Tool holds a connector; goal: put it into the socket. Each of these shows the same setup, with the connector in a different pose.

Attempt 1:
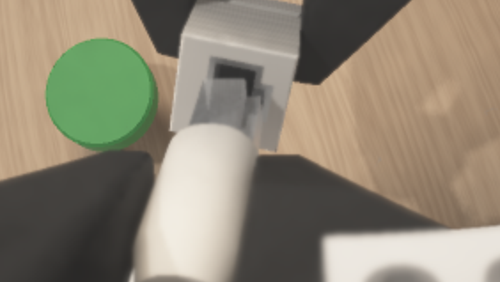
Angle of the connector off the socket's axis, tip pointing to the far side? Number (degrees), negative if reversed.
0

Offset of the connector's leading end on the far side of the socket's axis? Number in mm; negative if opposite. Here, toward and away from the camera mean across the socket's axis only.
-0.1

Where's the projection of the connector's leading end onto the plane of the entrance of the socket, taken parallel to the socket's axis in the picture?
[230, 96]

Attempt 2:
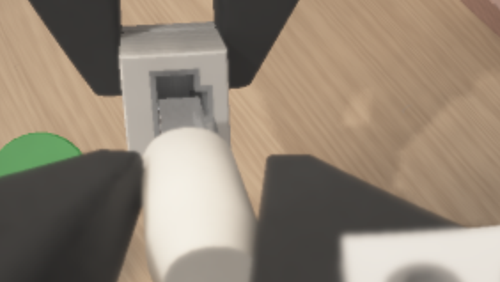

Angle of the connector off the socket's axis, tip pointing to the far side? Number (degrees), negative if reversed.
0

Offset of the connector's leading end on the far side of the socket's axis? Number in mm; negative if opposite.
0.0

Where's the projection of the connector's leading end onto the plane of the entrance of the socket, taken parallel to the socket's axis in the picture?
[176, 106]

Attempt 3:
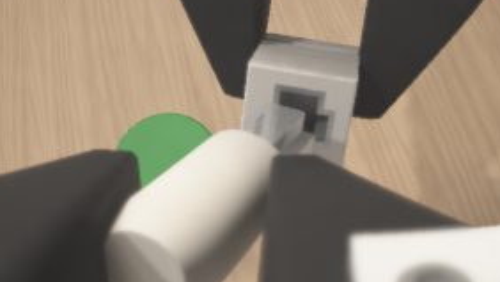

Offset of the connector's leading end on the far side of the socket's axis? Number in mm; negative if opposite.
-1.2

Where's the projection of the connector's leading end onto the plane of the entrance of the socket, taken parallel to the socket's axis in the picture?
[288, 115]

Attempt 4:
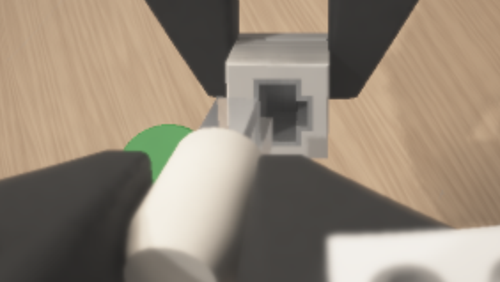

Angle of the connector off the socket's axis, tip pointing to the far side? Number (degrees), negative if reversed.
-1

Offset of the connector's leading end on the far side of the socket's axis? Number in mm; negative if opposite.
-2.5

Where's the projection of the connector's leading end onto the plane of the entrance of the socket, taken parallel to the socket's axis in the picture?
[249, 94]

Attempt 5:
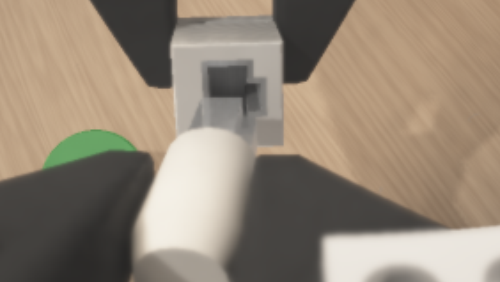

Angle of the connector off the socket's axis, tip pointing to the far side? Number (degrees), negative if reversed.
-1

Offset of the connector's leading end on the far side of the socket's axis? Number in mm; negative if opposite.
2.7

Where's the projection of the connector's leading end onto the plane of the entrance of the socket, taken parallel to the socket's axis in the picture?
[223, 112]
